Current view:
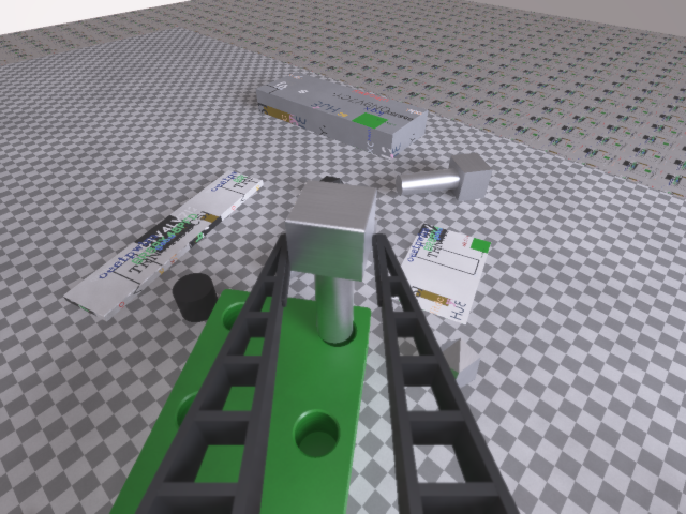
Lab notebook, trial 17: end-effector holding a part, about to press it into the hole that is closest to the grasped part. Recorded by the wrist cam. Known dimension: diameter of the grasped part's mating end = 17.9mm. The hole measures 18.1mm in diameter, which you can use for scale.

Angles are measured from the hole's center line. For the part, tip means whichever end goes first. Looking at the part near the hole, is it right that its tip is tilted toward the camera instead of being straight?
Yes

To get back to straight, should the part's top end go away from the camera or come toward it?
Toward

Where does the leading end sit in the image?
(334, 328)

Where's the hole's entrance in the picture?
(337, 330)

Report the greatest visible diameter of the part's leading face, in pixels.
35

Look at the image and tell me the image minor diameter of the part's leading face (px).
28

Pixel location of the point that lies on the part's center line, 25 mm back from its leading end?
(334, 294)

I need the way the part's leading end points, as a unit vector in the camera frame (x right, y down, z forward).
[0.00, 0.75, 0.66]

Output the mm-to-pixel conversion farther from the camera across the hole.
1.6

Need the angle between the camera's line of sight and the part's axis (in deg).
37.7

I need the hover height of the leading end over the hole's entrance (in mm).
2

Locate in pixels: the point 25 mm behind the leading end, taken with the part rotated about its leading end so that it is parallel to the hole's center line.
(334, 295)

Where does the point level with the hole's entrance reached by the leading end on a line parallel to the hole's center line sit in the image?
(334, 330)

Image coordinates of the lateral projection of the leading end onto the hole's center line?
(337, 327)
